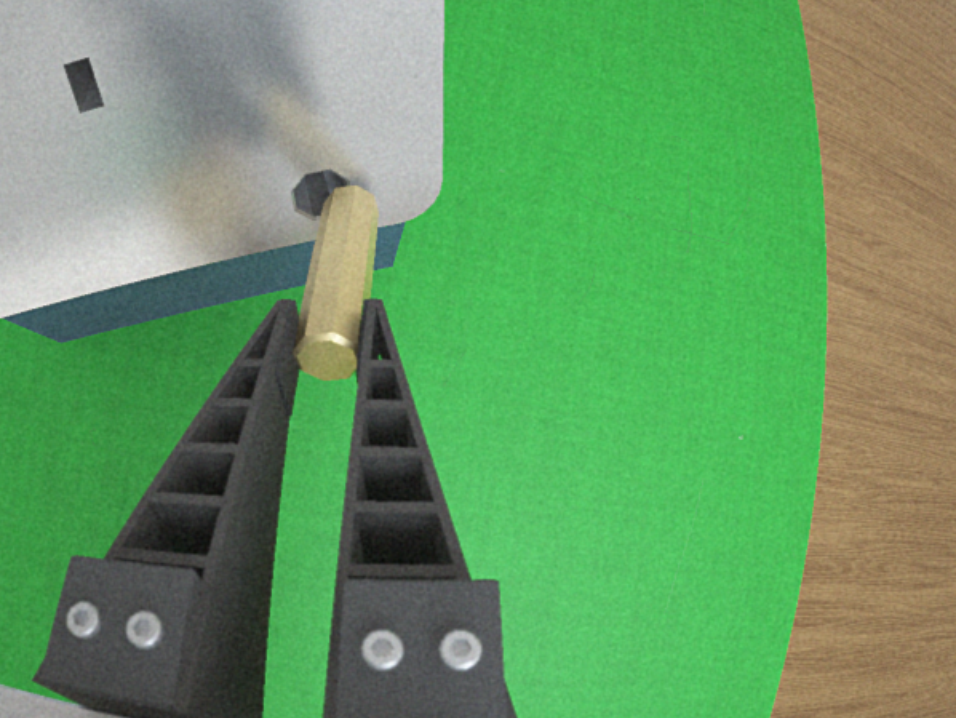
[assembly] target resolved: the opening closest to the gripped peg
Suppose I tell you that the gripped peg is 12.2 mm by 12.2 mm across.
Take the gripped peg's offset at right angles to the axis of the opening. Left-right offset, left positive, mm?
-6 mm

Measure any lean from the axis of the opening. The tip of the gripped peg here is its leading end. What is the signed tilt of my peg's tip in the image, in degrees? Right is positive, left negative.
15°

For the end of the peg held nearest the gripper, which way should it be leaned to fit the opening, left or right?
right

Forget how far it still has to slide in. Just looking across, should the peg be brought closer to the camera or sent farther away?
closer

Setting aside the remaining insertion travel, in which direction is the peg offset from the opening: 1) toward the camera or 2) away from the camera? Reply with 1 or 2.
2

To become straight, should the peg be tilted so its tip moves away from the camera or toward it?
It should be tilted so its tip moves toward the camera.

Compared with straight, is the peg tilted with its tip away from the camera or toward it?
It's tilted with its tip away from the camera.

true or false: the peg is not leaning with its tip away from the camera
false
